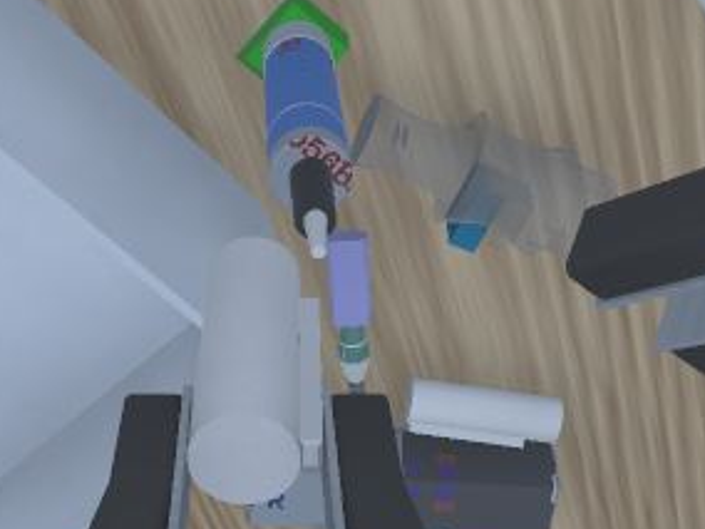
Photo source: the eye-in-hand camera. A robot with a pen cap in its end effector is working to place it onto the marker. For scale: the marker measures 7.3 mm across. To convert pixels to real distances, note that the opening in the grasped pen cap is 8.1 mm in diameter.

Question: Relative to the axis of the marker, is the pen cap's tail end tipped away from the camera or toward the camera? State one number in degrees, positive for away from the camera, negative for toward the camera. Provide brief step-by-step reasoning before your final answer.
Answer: If it were straight, the pen cap would be seen about 28° from end-on
It's seen about 29° from end-on
Its tail end leans 29 - 28 = 1° away from the camera, so its leading end points toward the camera
Answer: 1
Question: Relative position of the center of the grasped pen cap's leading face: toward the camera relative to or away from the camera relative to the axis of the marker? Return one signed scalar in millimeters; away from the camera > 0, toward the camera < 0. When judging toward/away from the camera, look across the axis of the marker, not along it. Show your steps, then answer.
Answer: Leading end at (254, 276), marker at (318, 252)
Gap along the axis ≈ 21.3 mm
Pushed straight on, it lands at (253, 204)
Its miss has a component of 51.8 px toward the camera
Scale that way ≈ 6.27 px/mm
Offset = 51.8 / 6.27 = 8.3 mm
Answer: -8.3
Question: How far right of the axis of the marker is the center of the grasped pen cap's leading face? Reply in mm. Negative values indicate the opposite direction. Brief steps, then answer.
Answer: Leading end at (254, 276), marker at (318, 252)
Gap along the axis ≈ 21.3 mm
Pushed straight on, it lands at (253, 204)
Its miss has a component of 62.5 px left
Scale that way ≈ 6.9 px/mm
Offset = 62.5 / 6.9 = 9.1 mm
Answer: -9.1
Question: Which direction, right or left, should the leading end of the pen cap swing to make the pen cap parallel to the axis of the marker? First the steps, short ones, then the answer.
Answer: Leading end at (254, 276)
30 mm back along its center line: (246, 410)
If it were straight, that would be at (256, 409)
The difference has a component of 9.7 px left
At about 9.23 px/mm, that's 9.7 / 9.23 = 1.1 mm
Its tail end leans asin(1.1 / 30) = 2° that way, so its leading end points right
Answer: left
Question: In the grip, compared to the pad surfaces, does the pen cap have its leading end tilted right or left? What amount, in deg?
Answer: right, 2°
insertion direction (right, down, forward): [-0.01, -0.58, 0.81]
